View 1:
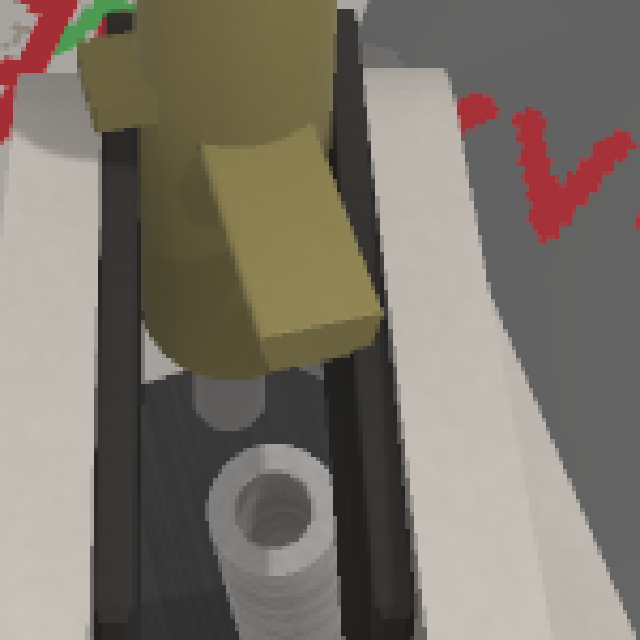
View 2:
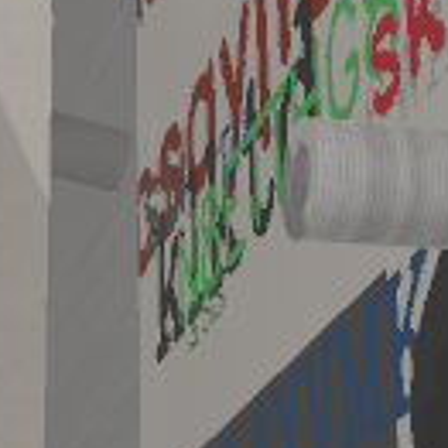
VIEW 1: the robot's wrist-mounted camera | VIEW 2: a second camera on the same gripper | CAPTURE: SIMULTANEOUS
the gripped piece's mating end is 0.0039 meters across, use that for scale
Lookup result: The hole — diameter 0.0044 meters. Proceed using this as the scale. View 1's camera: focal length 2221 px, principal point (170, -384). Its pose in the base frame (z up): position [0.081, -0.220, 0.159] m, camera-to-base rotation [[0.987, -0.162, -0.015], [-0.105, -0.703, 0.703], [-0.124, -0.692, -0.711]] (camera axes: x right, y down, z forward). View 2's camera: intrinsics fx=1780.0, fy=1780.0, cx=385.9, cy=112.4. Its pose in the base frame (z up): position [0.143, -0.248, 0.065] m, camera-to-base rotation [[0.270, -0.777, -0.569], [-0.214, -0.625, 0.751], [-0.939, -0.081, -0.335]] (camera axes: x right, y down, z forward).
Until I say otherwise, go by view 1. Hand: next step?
Swing the gripped piece's back end 8° left and 8° towards the camera, pivoting on its tip. Shift the gripped piece 1 mm right and 2 mm towards the camera. Then push it straight in.
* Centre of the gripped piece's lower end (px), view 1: (229, 400)
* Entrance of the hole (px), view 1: (273, 508)
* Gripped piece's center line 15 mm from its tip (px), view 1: (232, 224)
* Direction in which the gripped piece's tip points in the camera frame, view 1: [0.01, 0.80, 0.60]
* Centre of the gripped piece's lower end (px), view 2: (122, 162)
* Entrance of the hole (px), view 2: (298, 178)
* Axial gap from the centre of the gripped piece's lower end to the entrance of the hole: 11 mm
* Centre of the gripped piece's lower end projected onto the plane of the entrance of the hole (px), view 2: (289, 174)
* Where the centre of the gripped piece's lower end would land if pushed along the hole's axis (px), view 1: (248, 481)
